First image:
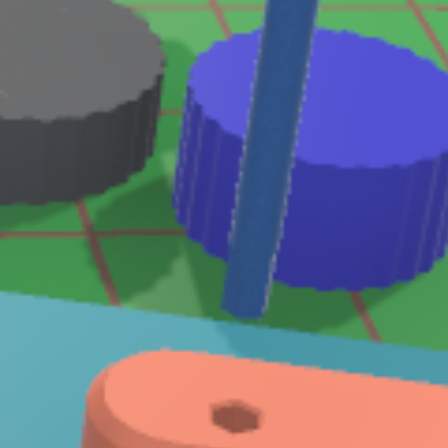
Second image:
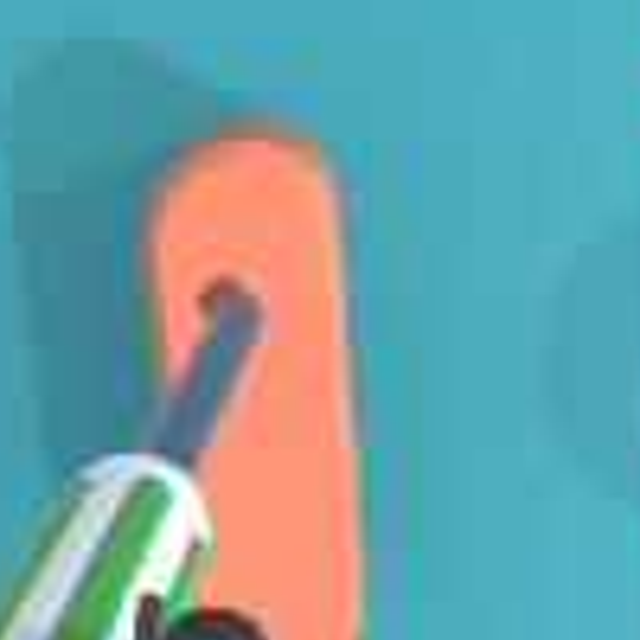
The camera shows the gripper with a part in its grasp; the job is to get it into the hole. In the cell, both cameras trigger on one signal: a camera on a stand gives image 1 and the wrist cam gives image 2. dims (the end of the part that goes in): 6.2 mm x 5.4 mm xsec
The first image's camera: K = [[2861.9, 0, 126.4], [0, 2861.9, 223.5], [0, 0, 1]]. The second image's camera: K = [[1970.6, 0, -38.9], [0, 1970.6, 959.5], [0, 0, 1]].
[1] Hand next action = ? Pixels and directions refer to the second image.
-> Tilt the part's back end 4° right, pivoting on its tip. Twist it 11° counterclockwise, as seen from its back end. Move the part 3 mm left and 1 mm down in the image. Then guide it straight in.
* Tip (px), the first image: (244, 308)
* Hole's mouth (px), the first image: (235, 416)
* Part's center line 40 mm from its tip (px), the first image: (287, 35)
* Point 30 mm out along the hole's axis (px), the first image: (267, 214)
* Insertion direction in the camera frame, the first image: [-0.11, 0.85, 0.52]
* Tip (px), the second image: (240, 315)
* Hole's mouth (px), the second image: (220, 303)
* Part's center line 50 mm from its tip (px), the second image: (187, 420)
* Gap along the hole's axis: 14 mm
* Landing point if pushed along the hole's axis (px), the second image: (244, 292)
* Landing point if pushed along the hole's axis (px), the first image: (229, 401)
